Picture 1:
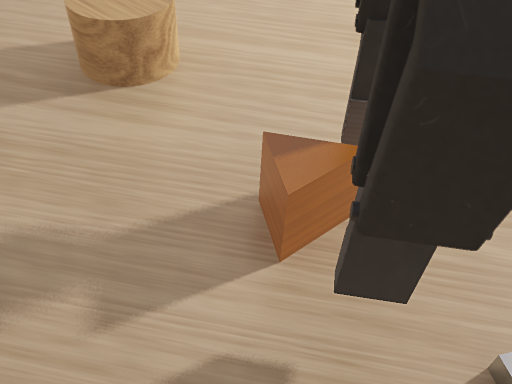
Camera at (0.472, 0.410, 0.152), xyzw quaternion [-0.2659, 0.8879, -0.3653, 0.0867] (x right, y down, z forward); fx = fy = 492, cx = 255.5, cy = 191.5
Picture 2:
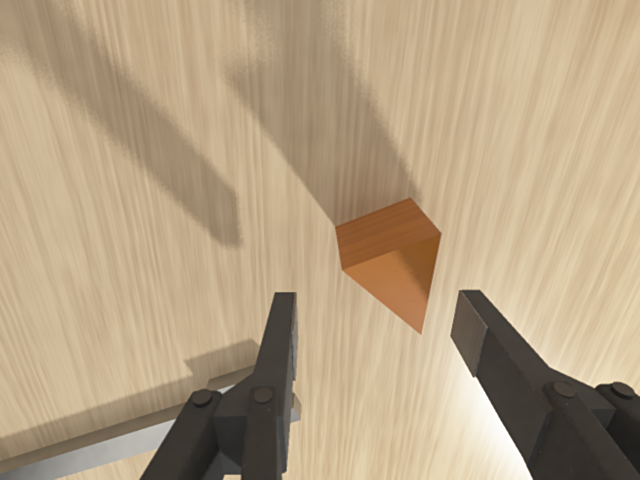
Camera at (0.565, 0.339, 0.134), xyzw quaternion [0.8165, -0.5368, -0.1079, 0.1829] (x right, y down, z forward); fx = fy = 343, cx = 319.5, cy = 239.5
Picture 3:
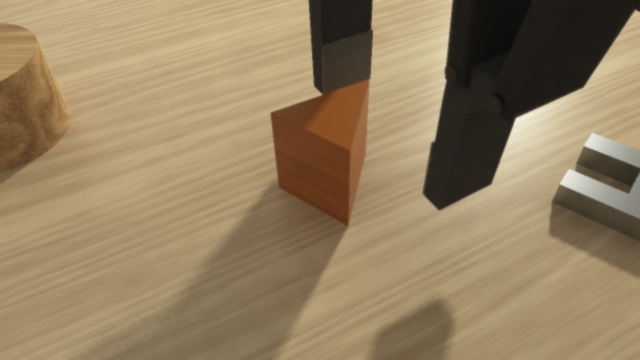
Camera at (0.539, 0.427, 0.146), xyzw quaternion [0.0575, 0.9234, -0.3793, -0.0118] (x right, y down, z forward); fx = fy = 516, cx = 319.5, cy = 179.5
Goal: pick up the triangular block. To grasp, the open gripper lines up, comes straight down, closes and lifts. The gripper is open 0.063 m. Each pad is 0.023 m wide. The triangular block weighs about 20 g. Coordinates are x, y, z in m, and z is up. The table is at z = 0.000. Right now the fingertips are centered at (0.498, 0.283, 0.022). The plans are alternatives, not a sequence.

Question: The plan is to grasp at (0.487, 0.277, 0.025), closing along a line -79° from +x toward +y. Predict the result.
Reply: The fingers miss it, and close on air.

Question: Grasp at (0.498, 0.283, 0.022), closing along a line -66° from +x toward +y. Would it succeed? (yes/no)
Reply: yes

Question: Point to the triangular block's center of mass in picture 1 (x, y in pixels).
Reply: (302, 193)

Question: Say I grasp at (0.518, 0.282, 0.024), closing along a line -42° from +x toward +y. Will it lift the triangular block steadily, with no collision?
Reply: Yes

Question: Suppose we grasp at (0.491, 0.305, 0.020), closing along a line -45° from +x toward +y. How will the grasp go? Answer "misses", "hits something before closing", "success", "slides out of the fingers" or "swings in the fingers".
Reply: hits something before closing

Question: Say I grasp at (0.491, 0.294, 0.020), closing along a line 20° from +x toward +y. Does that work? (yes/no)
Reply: no

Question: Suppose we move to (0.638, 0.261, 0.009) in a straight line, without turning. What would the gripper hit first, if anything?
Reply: The triangular block
